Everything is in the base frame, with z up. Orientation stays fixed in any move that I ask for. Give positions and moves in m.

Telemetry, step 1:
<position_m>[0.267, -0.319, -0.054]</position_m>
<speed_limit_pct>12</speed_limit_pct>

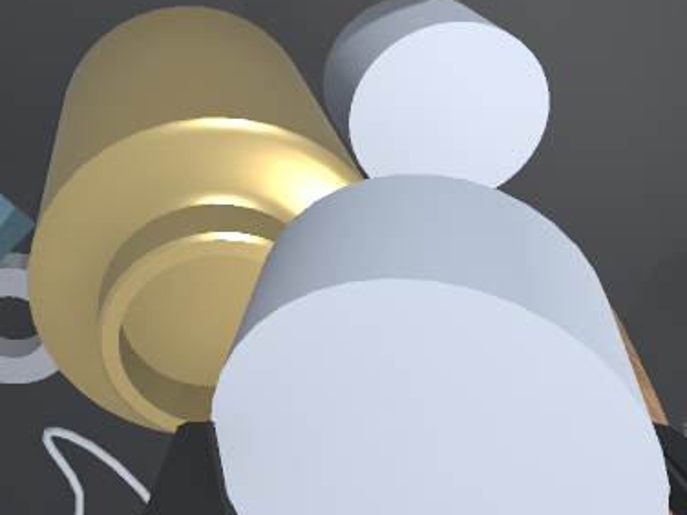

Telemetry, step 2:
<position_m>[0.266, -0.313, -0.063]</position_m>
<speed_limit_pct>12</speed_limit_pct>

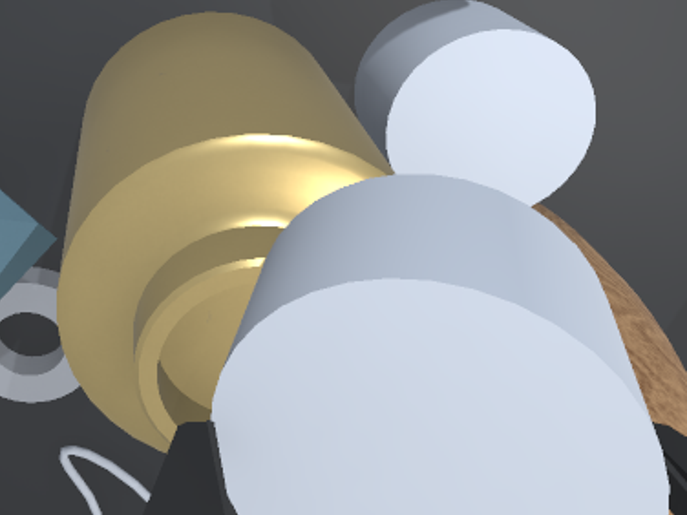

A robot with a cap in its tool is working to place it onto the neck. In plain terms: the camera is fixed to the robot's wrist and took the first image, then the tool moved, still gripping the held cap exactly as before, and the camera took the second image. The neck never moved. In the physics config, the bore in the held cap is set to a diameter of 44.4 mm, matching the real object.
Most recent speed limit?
12%
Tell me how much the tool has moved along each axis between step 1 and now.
[-0.001, 0.006, -0.009]
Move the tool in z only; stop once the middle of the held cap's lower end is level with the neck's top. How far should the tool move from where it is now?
[0.000, 0.000, -0.009]
